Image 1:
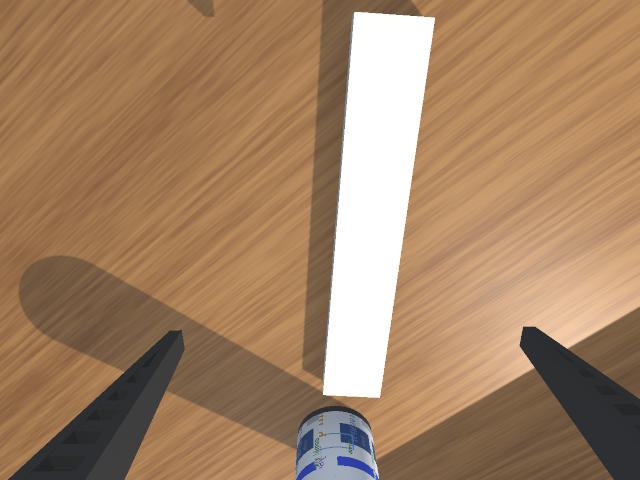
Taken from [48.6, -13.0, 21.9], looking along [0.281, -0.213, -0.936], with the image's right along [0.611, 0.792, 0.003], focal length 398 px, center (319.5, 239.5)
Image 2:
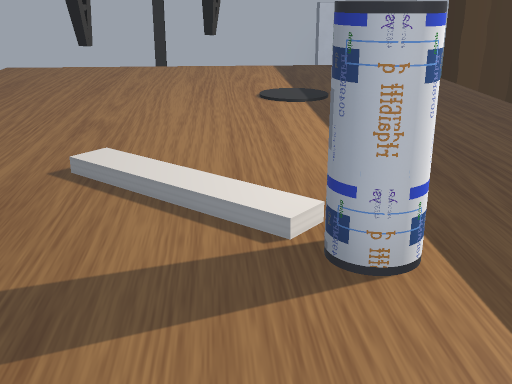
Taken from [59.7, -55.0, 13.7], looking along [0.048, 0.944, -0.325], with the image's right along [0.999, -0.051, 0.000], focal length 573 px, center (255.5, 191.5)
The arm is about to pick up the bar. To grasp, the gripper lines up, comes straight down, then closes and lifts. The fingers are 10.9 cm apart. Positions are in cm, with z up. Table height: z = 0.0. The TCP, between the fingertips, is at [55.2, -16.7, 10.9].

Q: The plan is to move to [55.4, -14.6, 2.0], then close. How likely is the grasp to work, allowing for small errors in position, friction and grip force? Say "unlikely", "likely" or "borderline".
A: unlikely

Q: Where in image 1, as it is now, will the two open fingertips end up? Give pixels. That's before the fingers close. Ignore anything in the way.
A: [269, 221] and [478, 219]

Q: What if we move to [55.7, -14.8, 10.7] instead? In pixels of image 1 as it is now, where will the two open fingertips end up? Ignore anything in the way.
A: [238, 315] and [578, 311]

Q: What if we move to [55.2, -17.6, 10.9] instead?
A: [163, 353] and [496, 350]

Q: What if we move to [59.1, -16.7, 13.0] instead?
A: [254, 466] and [613, 462]

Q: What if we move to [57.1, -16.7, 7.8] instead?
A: [240, 327] and [507, 324]

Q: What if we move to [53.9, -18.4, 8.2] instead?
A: [151, 297] and [432, 294]
